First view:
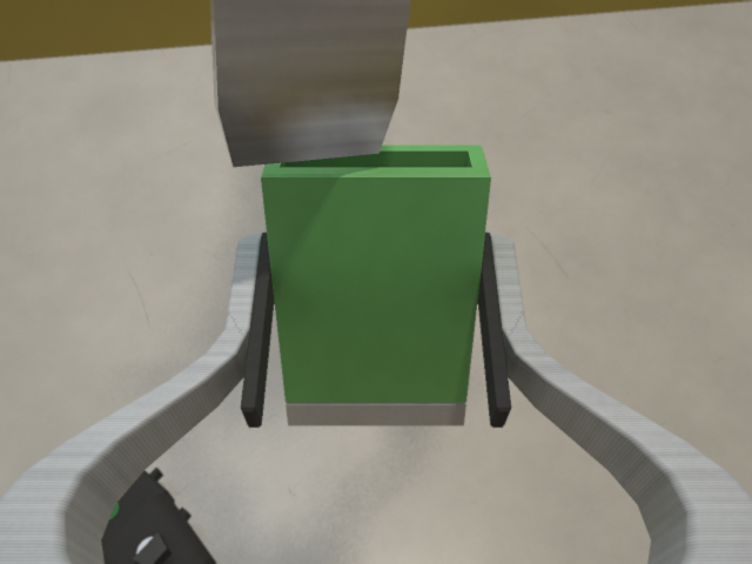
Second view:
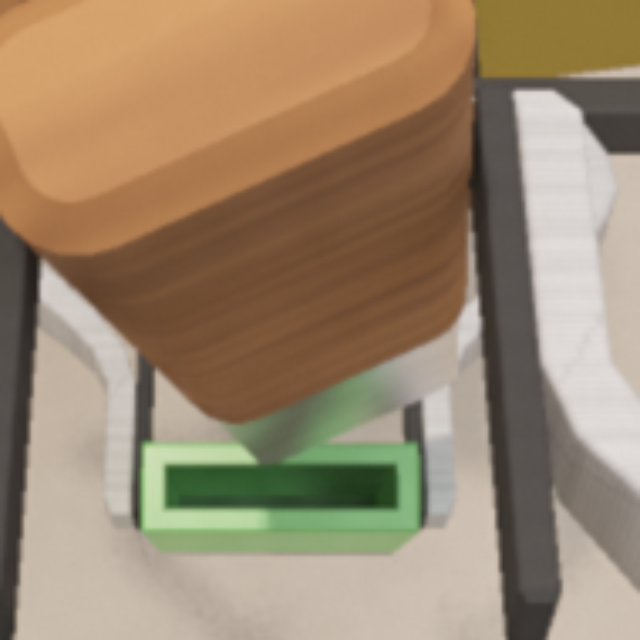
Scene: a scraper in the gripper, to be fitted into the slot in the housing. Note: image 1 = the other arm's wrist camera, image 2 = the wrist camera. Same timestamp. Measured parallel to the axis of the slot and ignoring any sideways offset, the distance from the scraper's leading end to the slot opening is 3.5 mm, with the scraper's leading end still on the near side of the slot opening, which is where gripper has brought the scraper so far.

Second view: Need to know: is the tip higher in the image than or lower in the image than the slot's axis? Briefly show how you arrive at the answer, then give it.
Tip at [359, 422], slot at [280, 486]
Gap along the axis ≈ 3.5 mm
Pushed straight in, it lands at [358, 425]
Its miss has a component of 61.1 px up in the image
Scale that way ≈ 8.52 px/mm
Offset = 61.1 / 8.52 = 7.2 mm
So: Higher
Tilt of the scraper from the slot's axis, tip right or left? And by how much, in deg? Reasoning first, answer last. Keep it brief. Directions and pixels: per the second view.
Tip at [359, 422]
50 mm back along its center line: [333, 356]
If it were straight, that would be at [387, 355]
The difference has a component of 54.0 px left
At about 11.01 px/mm, that's 54.0 / 11.01 = 4.9 mm
Its rear end leans asin(4.9 / 50) = 6° that way, so its tip points right
So: 6° right
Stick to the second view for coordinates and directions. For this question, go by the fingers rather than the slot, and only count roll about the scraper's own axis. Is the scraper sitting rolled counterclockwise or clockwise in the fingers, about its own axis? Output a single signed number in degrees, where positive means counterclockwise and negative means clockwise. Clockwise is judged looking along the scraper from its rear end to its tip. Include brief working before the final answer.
Across its tip, its midline runs from [278, 458] to [440, 385]
Square in the fingers, that would run from [271, 423] to [449, 420]
So it's rolled about 23° counterclockwise
So: 23
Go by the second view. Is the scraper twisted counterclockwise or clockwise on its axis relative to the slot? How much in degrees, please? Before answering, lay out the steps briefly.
Across its tip, its midline runs from [278, 458] to [440, 385]
Matched to the slot, that would run from [271, 423] to [449, 420]
So it's rolled about 23° counterclockwise
So: 23° counterclockwise
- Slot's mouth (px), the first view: [375, 158]
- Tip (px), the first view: [308, 158]
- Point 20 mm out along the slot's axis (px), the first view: [375, 17]
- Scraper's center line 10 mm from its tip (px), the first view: [311, 86]
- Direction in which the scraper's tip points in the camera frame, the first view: [-0.10, 0.81, 0.58]
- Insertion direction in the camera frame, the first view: [0.00, 0.81, 0.58]
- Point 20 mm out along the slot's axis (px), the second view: [282, 470]
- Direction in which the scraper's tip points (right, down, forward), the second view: [0.13, 0.21, 0.97]
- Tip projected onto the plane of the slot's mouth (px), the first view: [309, 181]
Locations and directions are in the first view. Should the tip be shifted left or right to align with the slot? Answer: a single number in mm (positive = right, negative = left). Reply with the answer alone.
9.5
